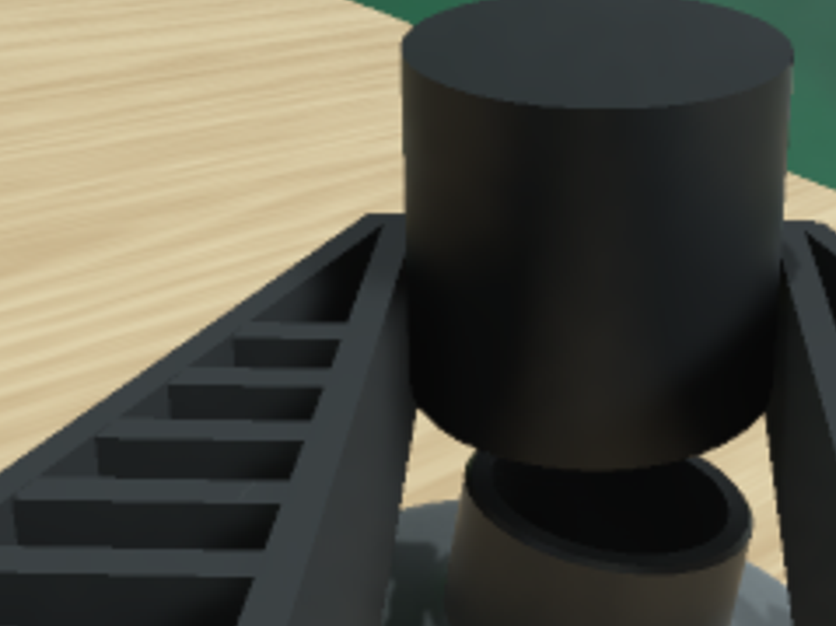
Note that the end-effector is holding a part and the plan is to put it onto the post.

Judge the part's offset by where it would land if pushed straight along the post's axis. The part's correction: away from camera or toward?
Toward the camera.

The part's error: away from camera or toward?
Away from the camera.

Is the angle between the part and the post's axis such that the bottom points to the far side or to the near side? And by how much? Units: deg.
far side, 3.2°
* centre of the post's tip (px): (610, 489)
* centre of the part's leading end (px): (591, 380)
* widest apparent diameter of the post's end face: 282 px
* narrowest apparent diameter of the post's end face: 135 px
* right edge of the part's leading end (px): (771, 392)
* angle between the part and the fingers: 90.0°
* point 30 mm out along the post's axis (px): (686, 119)
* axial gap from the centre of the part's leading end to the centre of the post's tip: 0.7 cm
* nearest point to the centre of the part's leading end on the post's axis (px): (627, 409)
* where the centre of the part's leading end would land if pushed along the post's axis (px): (575, 459)
